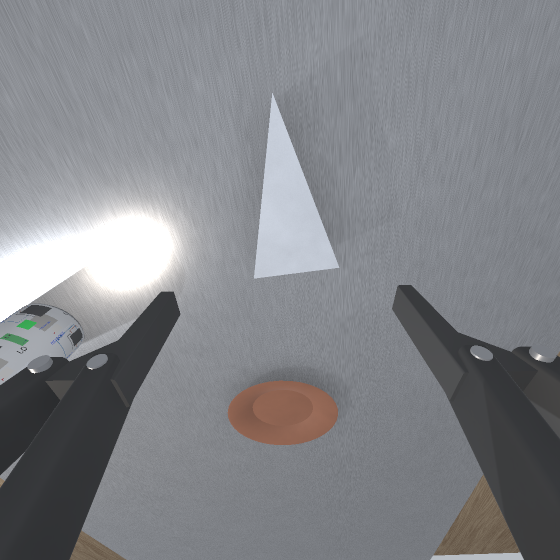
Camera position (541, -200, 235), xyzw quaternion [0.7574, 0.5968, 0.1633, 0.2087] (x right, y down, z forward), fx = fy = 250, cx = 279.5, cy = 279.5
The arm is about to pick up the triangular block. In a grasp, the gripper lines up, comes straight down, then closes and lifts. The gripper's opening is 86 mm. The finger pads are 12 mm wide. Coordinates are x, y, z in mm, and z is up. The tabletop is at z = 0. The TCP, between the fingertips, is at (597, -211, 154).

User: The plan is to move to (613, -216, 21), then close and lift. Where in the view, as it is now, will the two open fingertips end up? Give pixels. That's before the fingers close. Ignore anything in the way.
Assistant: (233, 229) and (330, 226)

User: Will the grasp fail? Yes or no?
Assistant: No

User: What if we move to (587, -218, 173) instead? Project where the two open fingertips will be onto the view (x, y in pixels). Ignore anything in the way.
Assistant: (121, 316) and (398, 310)

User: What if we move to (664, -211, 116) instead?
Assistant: (241, 348) and (372, 345)

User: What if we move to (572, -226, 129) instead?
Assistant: (141, 230) and (337, 224)

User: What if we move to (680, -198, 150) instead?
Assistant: (264, 410) and (416, 407)

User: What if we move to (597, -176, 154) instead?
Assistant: (263, 285) and (492, 279)

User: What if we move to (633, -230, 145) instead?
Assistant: (181, 354) and (351, 350)
